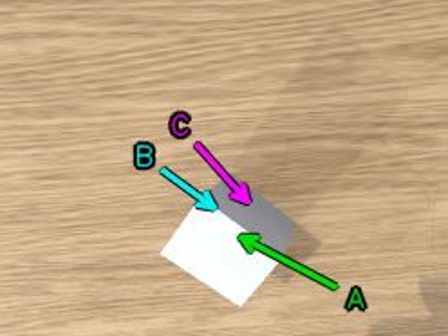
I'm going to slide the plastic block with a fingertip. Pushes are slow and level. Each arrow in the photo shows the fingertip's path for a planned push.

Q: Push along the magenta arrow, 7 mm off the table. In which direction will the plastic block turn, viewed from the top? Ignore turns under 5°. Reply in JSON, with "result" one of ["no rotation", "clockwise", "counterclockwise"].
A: {"result": "clockwise"}
